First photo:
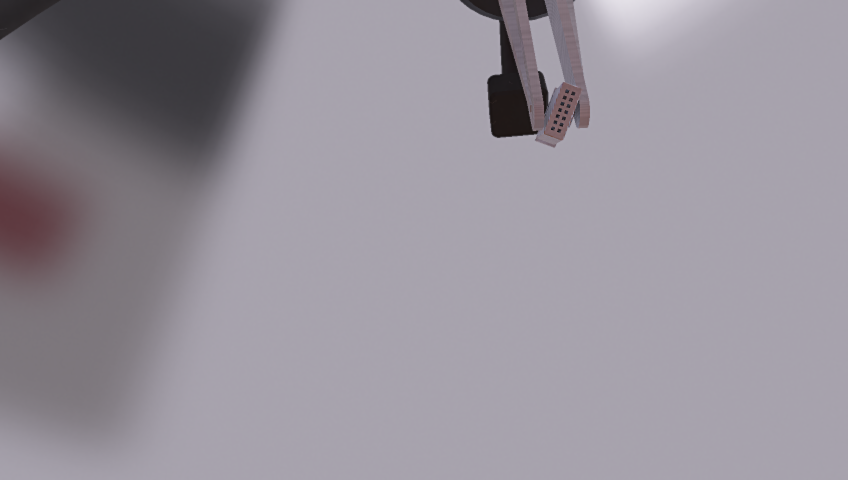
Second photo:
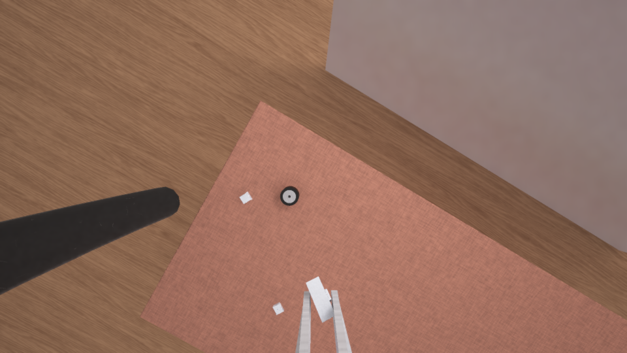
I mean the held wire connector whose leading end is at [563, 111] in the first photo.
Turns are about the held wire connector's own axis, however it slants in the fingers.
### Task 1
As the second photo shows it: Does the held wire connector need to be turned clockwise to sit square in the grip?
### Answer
yes

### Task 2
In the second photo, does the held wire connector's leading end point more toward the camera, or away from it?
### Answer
away

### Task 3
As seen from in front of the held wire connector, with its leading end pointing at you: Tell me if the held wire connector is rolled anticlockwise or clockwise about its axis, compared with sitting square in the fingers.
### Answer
clockwise

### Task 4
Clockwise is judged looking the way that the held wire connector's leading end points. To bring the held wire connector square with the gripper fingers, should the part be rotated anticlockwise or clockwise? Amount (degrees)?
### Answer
clockwise, 23 degrees
